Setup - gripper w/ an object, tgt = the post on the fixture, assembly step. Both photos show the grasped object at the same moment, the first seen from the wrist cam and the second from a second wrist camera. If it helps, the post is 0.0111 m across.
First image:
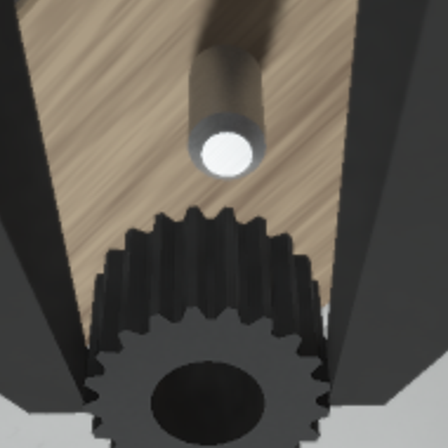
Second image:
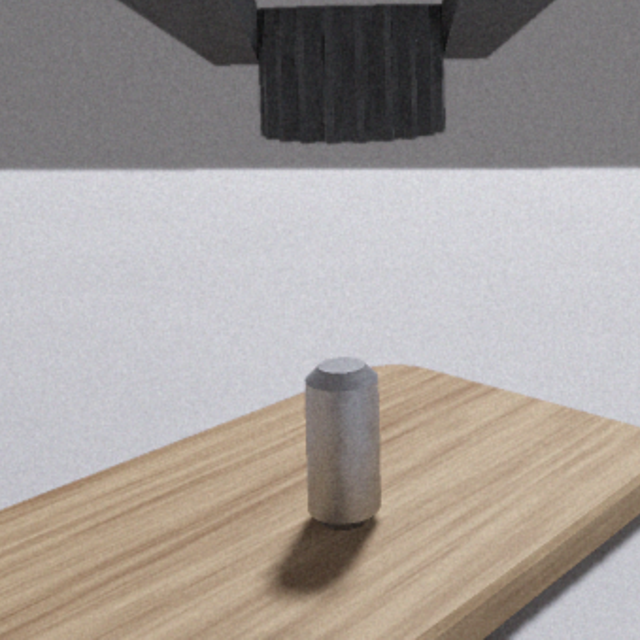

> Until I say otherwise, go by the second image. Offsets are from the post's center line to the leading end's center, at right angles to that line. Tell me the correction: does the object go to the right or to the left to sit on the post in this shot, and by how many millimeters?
To the left, 2.7 millimeters
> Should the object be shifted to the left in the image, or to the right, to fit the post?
It should be shifted to the left.
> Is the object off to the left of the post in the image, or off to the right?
It's off to the right.
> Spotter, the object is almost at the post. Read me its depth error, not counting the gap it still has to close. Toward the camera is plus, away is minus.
+2.0 mm
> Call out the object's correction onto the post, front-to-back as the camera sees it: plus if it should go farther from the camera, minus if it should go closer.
+2.0 mm
